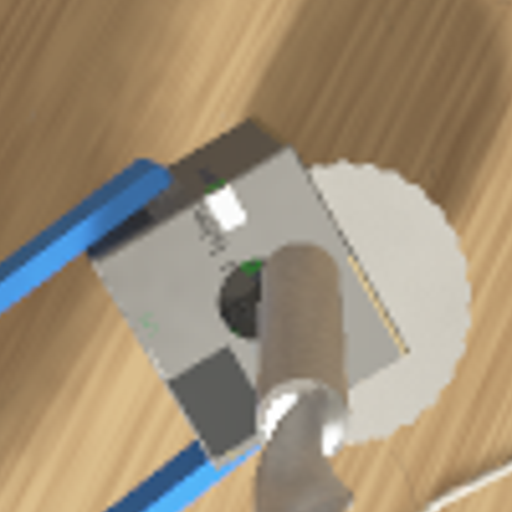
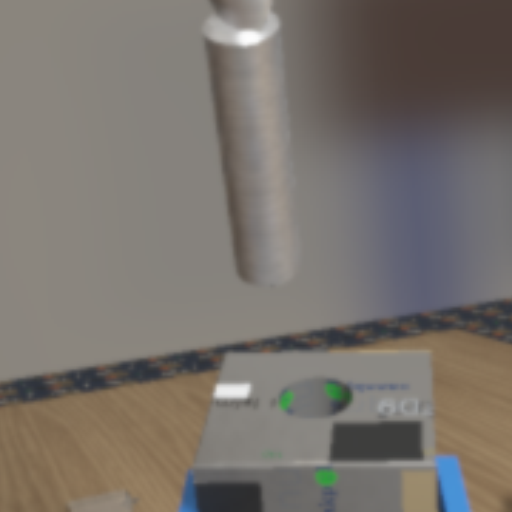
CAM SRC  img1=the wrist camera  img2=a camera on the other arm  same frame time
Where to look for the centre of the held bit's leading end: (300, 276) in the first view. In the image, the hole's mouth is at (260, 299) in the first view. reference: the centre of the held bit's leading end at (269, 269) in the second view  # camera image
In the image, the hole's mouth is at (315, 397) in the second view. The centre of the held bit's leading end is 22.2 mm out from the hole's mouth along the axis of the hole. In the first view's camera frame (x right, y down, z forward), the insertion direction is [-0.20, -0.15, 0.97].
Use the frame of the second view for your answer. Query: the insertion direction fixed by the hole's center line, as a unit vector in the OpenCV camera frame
[0.06, 0.92, 0.38]
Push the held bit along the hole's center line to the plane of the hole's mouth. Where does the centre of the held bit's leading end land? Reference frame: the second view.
(278, 380)
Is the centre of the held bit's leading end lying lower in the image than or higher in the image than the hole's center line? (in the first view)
Higher
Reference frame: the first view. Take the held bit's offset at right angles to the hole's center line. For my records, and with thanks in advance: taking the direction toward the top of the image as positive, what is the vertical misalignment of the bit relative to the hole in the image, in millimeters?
+8.8 mm
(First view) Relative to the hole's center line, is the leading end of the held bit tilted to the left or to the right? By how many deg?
12 degrees right
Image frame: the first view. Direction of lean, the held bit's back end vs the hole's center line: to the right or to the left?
Left
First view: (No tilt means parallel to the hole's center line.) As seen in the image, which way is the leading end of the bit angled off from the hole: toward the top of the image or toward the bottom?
top
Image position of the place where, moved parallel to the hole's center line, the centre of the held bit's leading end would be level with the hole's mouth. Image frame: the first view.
(268, 243)
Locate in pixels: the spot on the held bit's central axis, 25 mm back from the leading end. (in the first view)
(301, 347)
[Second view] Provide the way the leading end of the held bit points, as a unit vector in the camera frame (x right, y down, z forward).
[0.06, 0.80, 0.60]
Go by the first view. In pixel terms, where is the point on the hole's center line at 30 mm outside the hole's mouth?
(303, 352)
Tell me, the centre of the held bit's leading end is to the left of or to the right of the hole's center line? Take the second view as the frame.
Left
